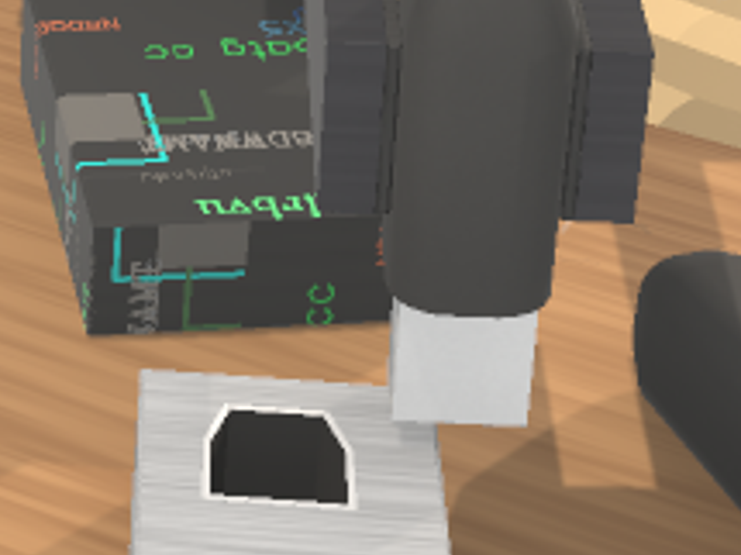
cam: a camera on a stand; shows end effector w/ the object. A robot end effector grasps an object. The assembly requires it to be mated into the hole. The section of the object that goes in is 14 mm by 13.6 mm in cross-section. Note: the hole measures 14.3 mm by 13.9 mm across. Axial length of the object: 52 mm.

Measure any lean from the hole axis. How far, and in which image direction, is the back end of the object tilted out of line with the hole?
2.0° to the left
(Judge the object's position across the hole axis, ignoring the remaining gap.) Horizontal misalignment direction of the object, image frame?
right
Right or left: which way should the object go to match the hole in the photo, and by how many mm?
Left, 17.0 mm
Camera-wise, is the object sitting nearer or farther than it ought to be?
farther
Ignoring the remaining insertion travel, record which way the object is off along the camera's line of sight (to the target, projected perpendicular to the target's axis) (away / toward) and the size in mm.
Away, 11.9 mm
